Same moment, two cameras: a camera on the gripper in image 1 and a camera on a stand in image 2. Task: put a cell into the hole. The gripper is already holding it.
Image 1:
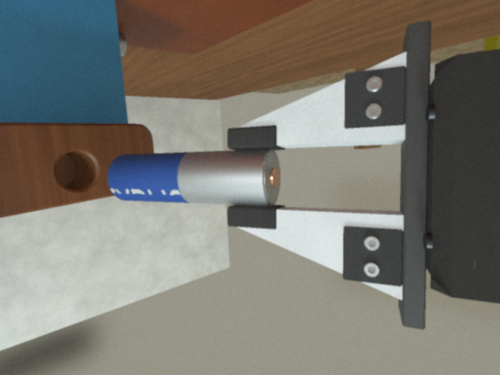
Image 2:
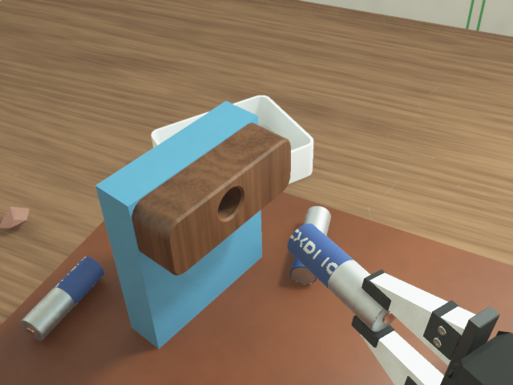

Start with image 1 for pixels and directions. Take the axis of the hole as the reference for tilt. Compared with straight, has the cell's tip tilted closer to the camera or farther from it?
Closer to the camera.
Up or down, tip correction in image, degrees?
Up 3°
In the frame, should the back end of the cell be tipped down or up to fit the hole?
down
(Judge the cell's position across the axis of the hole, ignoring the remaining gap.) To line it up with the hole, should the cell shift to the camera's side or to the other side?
the other side
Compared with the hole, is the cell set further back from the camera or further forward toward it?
Further forward
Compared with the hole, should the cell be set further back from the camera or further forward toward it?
Further back
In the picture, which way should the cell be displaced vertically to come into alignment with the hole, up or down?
Up
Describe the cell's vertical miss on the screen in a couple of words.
Too far down
